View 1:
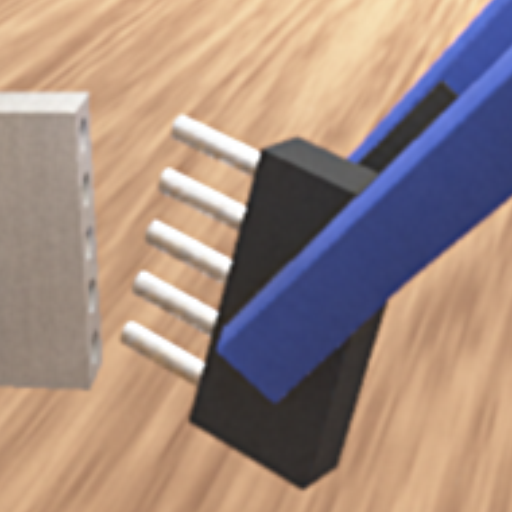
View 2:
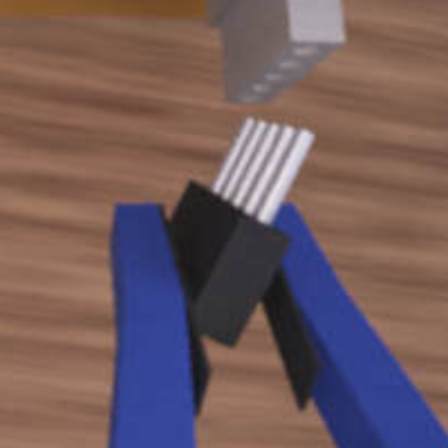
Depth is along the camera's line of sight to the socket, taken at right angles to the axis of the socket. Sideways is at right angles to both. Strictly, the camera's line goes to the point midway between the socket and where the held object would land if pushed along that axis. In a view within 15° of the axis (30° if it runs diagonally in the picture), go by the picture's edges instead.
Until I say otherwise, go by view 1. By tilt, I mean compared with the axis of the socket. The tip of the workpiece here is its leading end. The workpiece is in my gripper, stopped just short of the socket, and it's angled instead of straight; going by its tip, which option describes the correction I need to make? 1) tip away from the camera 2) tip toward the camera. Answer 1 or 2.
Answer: 2
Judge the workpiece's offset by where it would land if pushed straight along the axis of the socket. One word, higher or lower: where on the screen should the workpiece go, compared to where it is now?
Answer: lower
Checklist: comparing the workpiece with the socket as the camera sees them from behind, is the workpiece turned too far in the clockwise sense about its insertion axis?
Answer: Yes
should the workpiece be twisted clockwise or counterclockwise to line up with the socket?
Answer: counterclockwise
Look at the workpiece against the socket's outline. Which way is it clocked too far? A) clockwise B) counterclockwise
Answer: A
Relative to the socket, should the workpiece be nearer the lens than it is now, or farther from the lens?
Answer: Farther
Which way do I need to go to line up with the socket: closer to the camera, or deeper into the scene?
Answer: Deeper into the scene.
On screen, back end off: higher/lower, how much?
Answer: Lower, 23°
